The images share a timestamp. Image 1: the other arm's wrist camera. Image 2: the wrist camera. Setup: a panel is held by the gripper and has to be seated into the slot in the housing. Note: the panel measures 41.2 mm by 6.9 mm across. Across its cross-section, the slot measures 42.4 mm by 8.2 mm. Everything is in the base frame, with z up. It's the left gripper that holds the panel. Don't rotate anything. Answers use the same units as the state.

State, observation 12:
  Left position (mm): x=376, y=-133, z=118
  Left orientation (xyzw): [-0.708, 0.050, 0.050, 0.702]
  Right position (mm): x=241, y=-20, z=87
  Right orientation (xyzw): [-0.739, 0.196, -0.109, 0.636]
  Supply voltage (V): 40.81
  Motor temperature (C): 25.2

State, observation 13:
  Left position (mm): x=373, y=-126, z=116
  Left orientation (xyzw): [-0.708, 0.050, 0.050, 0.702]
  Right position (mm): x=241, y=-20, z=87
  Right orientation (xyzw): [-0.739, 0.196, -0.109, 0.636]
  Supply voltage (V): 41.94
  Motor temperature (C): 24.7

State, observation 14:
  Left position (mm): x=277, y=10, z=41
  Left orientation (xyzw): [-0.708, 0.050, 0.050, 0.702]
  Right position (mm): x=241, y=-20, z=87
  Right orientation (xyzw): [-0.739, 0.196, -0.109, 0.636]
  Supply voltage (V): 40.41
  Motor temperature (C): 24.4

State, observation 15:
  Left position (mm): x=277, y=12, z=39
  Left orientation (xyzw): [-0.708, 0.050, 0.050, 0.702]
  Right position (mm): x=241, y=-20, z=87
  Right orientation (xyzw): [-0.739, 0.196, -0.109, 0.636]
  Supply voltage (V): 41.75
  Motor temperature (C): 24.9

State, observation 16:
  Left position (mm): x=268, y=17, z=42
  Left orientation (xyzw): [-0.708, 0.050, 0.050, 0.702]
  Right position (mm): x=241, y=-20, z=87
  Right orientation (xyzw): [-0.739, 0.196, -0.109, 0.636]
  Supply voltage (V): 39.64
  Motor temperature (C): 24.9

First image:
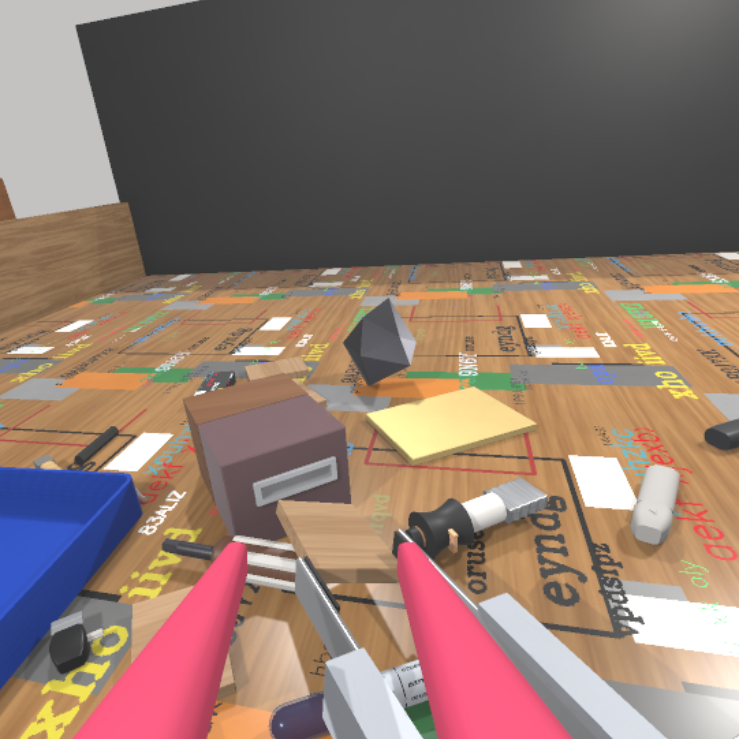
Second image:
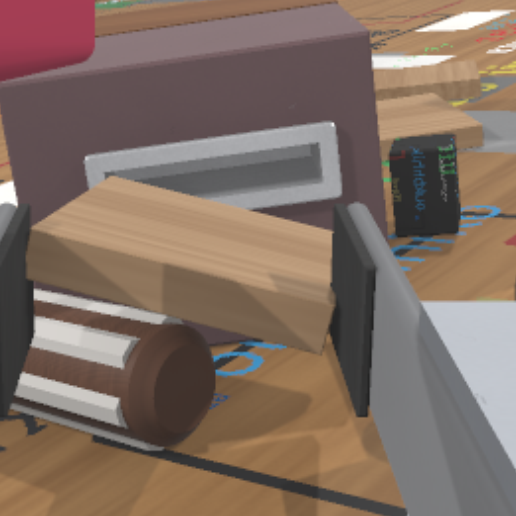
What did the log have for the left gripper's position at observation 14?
x=277, y=10, z=41
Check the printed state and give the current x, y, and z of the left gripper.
x=268, y=17, z=42
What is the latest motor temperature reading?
24.9 C
